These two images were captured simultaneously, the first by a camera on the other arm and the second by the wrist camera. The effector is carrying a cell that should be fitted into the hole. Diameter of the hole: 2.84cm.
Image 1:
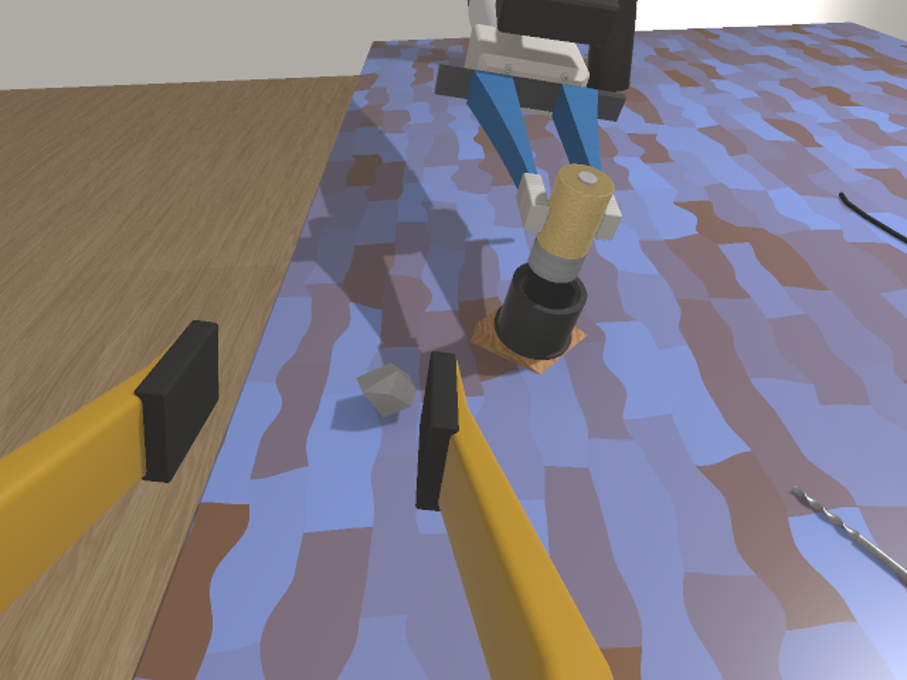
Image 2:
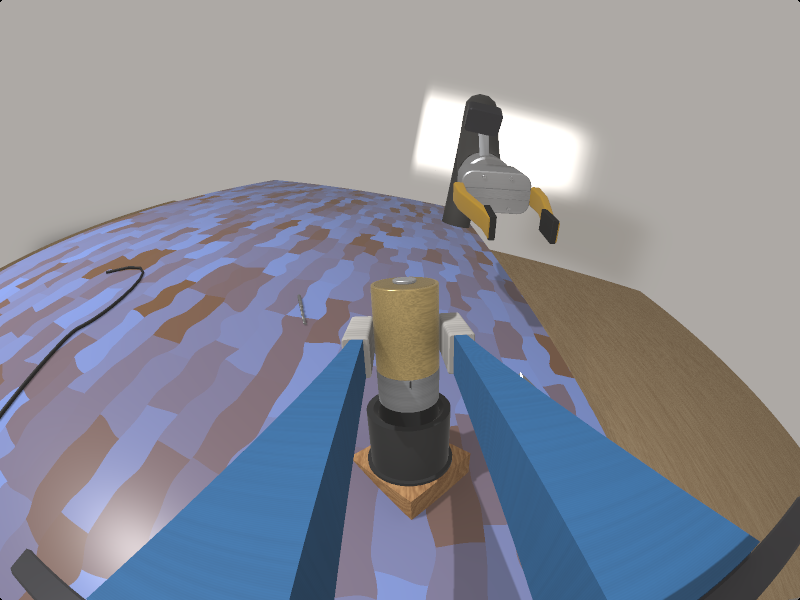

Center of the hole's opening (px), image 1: (550, 286)
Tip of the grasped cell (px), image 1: (553, 266)
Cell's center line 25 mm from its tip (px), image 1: (569, 225)
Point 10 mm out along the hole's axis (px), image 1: (556, 271)
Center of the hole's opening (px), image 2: (408, 406)
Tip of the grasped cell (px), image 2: (408, 396)
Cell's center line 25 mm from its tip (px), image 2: (406, 343)
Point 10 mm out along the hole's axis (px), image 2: (407, 387)
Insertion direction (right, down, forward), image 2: [0.04, 0.97, 0.22]
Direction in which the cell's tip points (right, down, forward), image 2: [0.04, 0.97, 0.25]
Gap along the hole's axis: 9 mm
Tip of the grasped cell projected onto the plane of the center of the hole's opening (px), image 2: (409, 413)
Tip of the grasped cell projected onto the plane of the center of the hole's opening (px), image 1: (547, 279)
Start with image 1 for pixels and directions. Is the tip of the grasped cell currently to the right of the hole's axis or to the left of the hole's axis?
Left
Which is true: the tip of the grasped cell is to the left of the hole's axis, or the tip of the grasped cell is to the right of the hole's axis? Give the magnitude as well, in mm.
Left, 2 mm
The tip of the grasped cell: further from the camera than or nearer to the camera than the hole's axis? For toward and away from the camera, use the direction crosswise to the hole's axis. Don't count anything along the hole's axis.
Further
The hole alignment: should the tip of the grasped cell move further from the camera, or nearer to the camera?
Nearer
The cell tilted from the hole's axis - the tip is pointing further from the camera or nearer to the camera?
Nearer
